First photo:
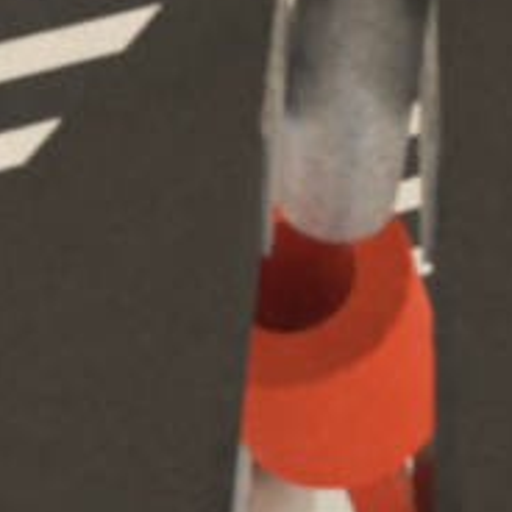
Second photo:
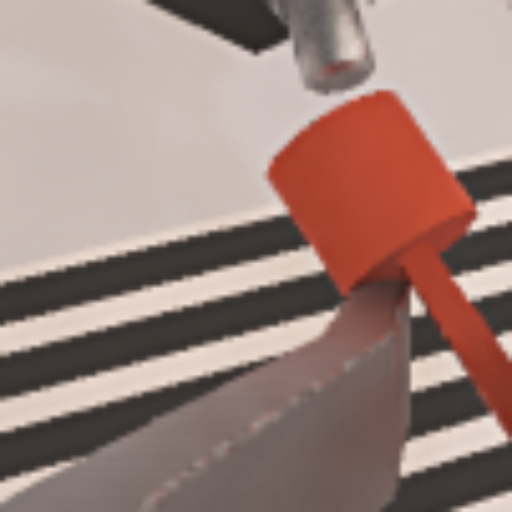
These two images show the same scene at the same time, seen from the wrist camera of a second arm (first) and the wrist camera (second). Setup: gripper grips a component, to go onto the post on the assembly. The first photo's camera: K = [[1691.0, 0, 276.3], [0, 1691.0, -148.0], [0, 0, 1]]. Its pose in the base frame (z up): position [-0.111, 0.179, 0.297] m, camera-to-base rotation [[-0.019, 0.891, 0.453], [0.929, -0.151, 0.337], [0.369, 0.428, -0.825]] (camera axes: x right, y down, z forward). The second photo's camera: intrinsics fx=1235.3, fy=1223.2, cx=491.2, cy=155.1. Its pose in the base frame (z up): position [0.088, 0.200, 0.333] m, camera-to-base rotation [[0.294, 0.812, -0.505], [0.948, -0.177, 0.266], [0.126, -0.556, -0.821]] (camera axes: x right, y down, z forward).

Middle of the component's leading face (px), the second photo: [332, 136]
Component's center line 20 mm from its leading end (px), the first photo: [335, 378]
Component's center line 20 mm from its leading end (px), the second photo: [410, 251]
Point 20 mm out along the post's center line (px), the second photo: [380, 209]
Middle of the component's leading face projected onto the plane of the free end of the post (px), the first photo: [299, 219]

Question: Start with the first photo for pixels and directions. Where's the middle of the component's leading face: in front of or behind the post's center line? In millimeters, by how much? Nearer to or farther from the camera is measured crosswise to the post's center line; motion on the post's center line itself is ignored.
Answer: 2.9 mm in front

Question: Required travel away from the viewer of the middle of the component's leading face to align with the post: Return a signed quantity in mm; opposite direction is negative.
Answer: 2.9
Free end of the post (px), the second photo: [342, 81]
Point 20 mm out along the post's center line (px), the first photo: [316, 322]
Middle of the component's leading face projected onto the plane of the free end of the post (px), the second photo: [317, 83]
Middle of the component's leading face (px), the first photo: [292, 274]

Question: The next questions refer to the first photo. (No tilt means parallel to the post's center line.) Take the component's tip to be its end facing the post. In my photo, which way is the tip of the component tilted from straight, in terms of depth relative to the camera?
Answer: Toward the camera

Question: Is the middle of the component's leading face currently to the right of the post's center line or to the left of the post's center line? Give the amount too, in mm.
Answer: 2.8 mm left

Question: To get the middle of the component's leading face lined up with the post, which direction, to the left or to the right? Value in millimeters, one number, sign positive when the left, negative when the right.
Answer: -2.8

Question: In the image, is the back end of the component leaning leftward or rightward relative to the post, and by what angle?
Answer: Rightward, 16°
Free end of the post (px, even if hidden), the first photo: [334, 197]
